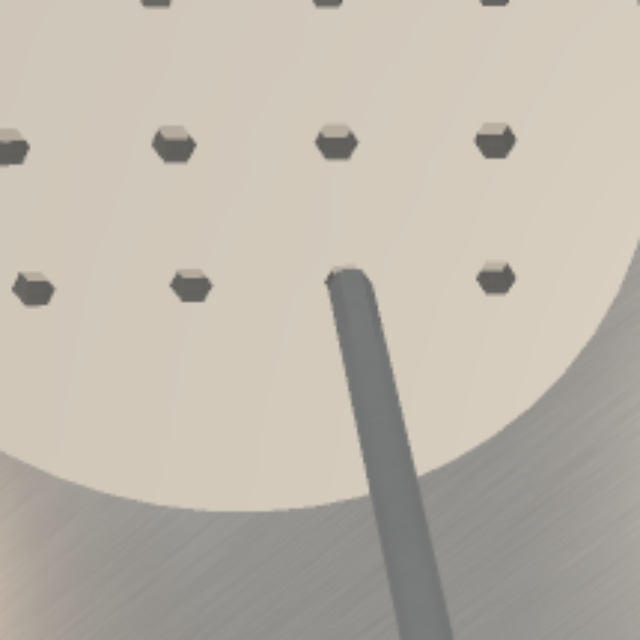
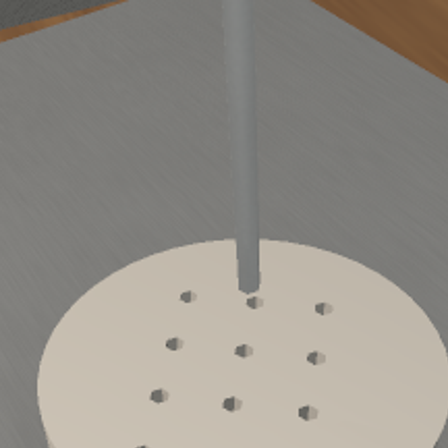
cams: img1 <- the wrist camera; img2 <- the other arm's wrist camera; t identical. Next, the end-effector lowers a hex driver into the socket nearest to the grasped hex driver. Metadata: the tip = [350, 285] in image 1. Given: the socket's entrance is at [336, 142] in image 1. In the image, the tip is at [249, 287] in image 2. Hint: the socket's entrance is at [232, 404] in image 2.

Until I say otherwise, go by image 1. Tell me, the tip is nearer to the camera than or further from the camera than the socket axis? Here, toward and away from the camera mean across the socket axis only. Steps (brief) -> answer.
Image 1: tip at [350, 285], socket at [336, 142]
Image 2: tip at [249, 287], socket at [232, 404]
Let g be the gap along the axis, d the offset away from image 1's camera, and s the offset to the right in image 1
s ≈ 0.1 mm
In image 1 it looks 11.4 mm out along the axis: 0.46 g + 0.89 d = 11.4
In image 2 it looks 19.6 mm out along the axis: 0.68 g + 0.09 d - 0.73 s = 19.6
Solving: g = 29.2 mm, d = -2.3 mm
=> Nearer
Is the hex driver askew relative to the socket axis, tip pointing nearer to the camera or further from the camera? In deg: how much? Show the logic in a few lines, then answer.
Tip at [350, 285]
30 mm back along its center line: [399, 511]
If it were straight, that would be at [368, 497]
The difference has a component of 16.6 px further from the camera
At about 10.87 px/mm, that's 16.6 / 10.87 = 1.5 mm
Its tail end leans asin(1.5 / 30) = 3° that way, so its tip points nearer to the camera
=> Nearer, 3°
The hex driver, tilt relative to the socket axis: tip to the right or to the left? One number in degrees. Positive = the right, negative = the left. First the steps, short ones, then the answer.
Tip at [350, 285]
30 mm back along its center line: [399, 511]
If it were straight, that would be at [368, 497]
The difference has a component of 29.7 px to the right
At about 13.28 px/mm, that's 29.7 / 13.28 = 2.2 mm
Its tail end leans asin(2.2 / 30) = 4° that way, so its tip points to the left
=> -4
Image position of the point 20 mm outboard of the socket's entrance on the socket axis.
[345, 252]
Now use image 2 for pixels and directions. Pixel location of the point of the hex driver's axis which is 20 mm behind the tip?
[245, 186]
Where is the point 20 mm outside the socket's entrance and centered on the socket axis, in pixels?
[234, 328]
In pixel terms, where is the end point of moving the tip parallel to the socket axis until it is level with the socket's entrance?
[244, 405]
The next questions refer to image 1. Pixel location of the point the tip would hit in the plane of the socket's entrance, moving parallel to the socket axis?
[335, 117]
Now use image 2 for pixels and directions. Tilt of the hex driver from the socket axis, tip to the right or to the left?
Right
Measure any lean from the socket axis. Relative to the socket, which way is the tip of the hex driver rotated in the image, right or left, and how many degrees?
Right, 3 degrees
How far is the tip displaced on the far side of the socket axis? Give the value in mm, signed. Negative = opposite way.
-0.4
